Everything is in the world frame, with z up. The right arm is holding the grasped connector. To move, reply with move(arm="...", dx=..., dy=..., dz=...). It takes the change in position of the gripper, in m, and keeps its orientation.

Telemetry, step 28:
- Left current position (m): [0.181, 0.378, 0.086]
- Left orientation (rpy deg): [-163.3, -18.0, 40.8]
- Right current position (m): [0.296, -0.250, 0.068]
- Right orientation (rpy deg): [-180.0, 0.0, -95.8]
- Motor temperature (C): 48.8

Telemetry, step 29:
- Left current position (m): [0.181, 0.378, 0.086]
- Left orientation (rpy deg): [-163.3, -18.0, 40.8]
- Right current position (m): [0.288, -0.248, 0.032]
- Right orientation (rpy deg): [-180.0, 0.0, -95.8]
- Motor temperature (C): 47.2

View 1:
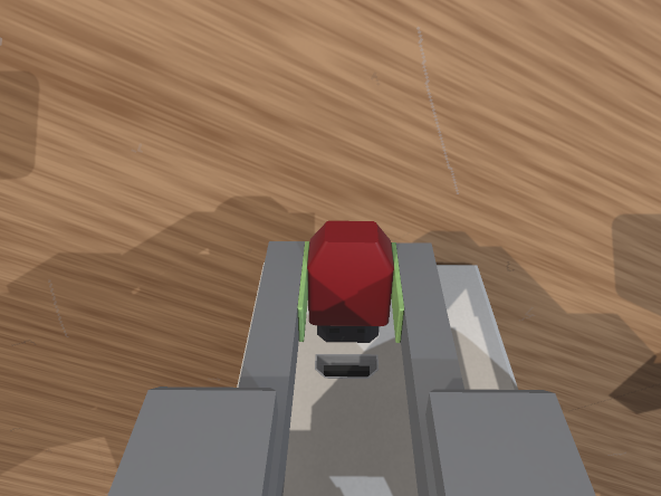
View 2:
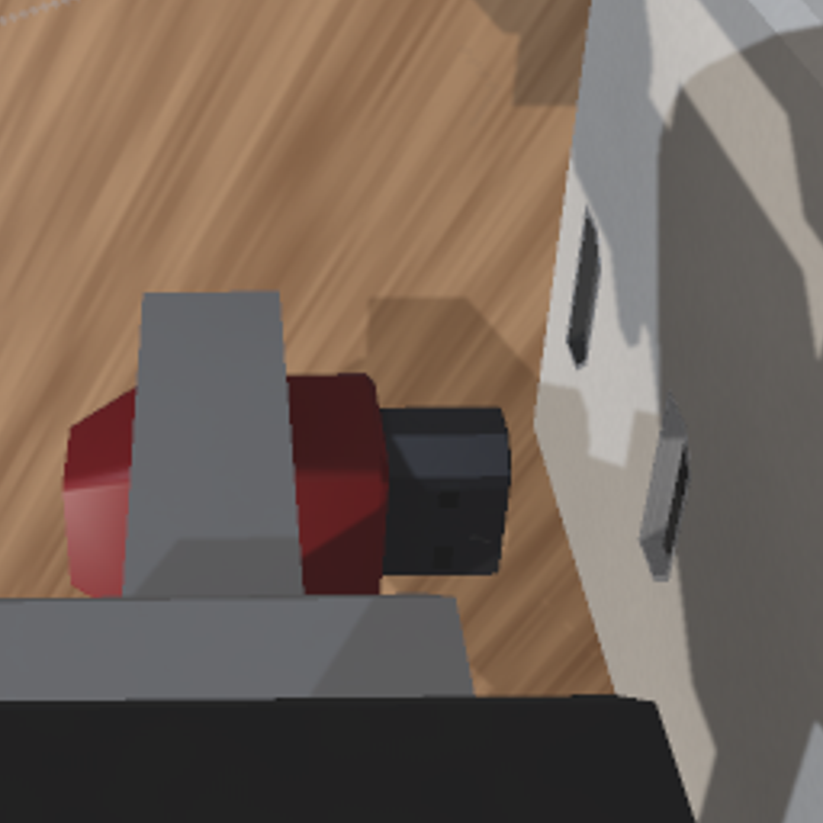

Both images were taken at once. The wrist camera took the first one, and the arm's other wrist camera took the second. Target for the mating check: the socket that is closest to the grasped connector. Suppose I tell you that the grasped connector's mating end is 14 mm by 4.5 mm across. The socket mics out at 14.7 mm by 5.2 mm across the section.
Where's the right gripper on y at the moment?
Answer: -0.248 m

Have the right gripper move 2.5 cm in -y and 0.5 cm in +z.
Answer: move(arm="right", dx=0.000, dy=-0.025, dz=0.005)
